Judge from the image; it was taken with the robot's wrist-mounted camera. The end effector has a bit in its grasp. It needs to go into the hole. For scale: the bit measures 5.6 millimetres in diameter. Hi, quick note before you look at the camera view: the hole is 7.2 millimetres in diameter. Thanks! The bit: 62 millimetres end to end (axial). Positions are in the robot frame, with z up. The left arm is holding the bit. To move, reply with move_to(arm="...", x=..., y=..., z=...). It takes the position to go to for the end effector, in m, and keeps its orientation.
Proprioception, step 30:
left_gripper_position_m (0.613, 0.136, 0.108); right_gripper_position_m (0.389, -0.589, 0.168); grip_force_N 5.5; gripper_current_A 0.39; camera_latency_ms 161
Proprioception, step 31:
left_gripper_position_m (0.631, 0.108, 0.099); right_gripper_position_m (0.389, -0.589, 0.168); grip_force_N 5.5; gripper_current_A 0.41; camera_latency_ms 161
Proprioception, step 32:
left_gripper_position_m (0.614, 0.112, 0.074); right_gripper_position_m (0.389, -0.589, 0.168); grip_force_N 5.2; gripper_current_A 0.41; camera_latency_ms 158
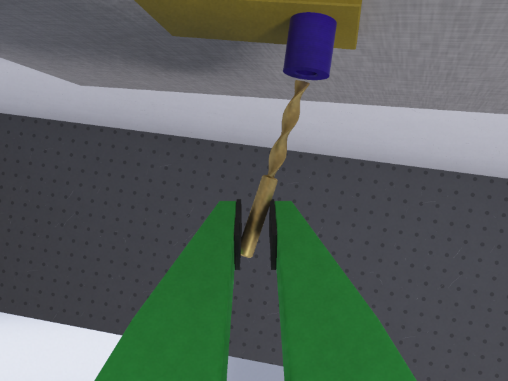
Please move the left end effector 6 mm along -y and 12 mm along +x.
move_to(arm="left", x=0.626, y=0.106, z=0.074)
